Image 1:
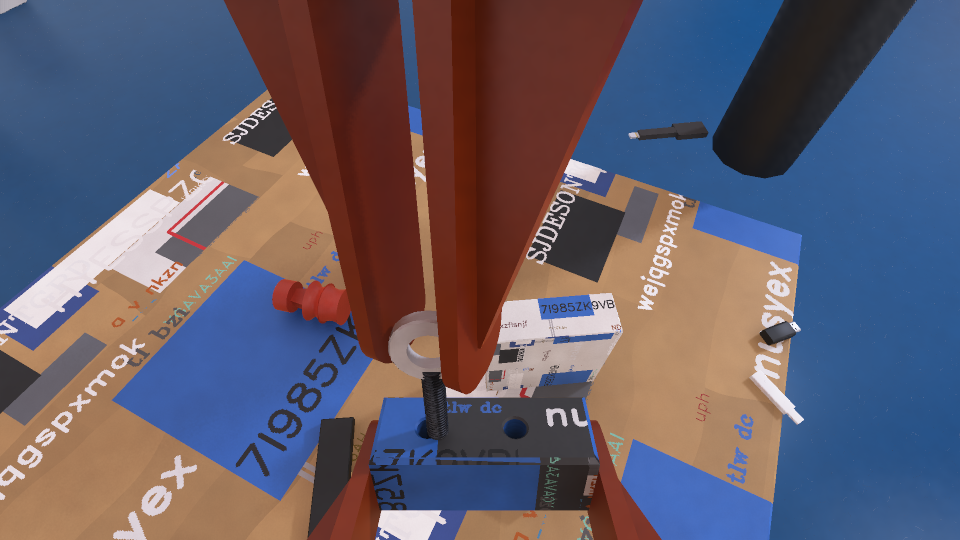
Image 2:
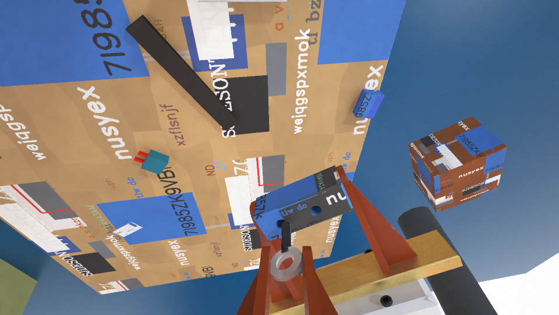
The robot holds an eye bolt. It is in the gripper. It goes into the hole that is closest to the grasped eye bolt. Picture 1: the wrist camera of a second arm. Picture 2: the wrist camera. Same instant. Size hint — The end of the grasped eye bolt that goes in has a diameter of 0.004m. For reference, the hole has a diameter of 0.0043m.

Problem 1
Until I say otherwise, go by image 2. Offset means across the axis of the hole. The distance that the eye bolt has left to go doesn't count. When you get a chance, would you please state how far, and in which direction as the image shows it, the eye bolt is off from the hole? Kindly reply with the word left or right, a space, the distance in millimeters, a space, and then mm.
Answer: right 2.1 mm

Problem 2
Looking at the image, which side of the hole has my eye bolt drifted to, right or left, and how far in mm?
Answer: Right, 2.1 mm

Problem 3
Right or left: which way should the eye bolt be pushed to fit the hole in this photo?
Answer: It should be pushed to the left.
